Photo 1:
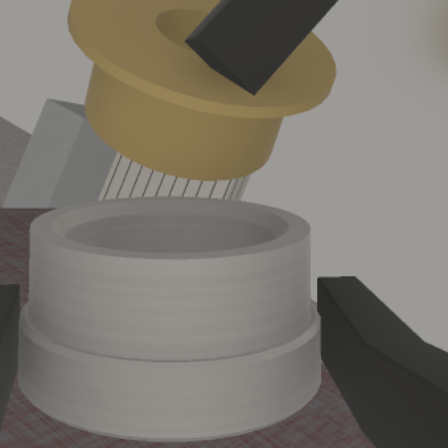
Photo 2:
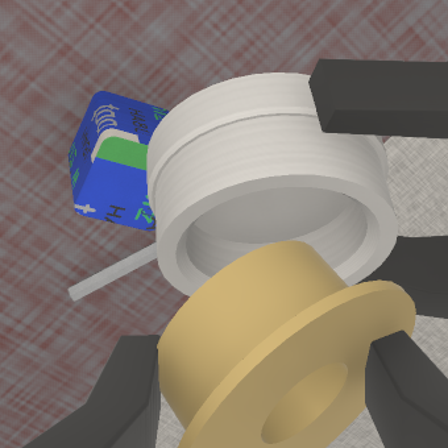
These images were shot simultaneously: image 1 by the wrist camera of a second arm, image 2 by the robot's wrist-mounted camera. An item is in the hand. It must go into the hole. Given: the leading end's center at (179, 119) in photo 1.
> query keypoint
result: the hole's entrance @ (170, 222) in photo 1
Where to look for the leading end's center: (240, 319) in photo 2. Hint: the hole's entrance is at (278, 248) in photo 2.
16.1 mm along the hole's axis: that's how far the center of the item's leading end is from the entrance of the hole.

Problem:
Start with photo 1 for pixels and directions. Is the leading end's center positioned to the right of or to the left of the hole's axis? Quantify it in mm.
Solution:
1.5 mm right

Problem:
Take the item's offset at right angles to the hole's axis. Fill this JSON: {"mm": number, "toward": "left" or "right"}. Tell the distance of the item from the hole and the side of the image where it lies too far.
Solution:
{"mm": 1.5, "toward": "right"}

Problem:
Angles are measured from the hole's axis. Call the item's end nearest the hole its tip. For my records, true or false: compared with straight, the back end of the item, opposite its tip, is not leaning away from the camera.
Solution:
True

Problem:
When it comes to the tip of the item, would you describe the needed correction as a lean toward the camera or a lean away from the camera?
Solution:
Toward

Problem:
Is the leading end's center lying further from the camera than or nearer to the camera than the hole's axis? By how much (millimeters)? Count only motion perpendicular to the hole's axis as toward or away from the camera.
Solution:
10.1 mm further

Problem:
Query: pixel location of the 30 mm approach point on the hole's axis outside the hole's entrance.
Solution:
(171, 43)

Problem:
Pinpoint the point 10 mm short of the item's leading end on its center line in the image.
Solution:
(192, 72)

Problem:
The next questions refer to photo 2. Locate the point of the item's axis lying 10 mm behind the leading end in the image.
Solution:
(274, 363)

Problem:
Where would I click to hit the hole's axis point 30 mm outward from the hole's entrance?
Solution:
(302, 406)

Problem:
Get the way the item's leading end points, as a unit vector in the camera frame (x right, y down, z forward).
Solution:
[-0.57, -0.52, 0.63]

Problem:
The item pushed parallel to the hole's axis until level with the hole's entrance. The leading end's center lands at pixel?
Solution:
(231, 239)

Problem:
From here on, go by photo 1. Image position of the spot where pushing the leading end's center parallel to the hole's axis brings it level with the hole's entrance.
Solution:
(179, 210)

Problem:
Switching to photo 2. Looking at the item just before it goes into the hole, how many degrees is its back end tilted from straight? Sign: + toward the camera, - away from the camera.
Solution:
+2.1°

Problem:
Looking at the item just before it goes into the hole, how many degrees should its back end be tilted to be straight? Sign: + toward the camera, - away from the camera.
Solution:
-2.1°
